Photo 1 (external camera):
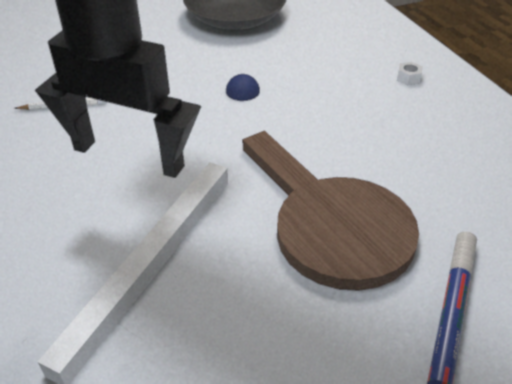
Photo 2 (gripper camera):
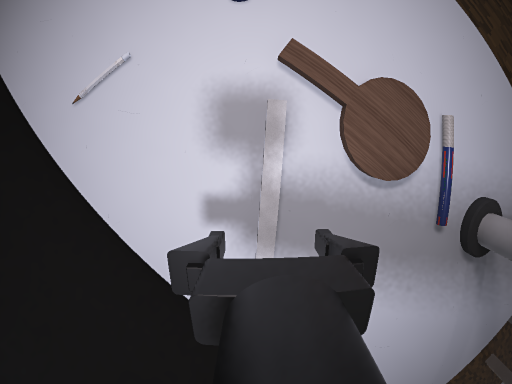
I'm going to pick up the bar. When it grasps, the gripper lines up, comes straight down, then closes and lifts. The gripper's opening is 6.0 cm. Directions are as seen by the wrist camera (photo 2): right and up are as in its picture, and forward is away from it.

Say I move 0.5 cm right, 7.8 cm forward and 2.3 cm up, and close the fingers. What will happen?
The fingers miss it, and close on air.

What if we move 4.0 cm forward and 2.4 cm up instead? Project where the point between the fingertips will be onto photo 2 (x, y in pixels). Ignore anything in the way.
(267, 202)

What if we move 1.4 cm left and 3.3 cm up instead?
(249, 191)

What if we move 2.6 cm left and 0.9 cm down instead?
(231, 253)

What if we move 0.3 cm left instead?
(265, 240)
